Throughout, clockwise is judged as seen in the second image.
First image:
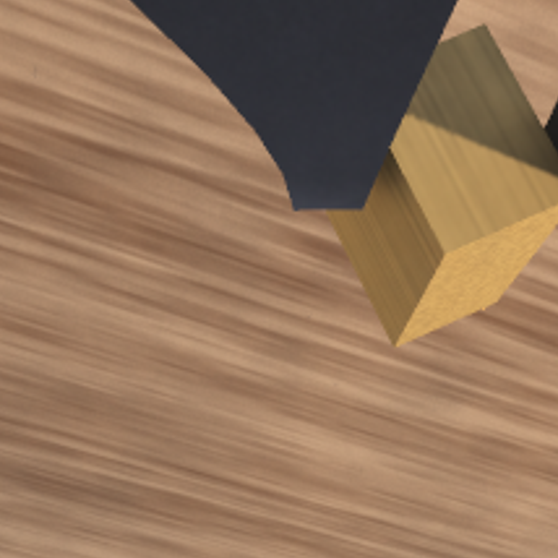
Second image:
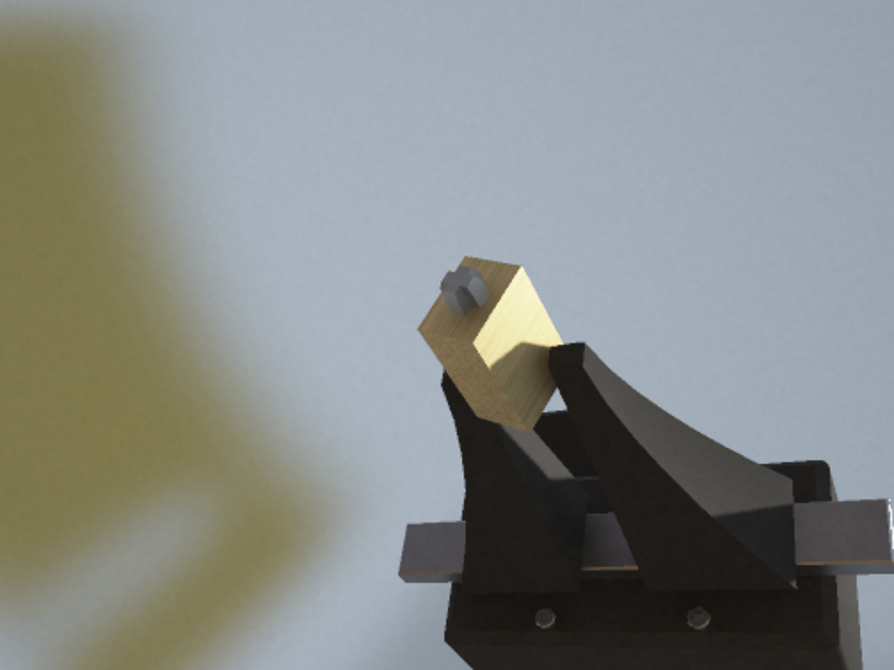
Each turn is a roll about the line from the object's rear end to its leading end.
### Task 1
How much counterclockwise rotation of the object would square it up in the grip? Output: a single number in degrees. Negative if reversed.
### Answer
24
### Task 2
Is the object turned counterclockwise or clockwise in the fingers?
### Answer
Clockwise
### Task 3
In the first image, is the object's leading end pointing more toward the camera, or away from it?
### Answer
Away
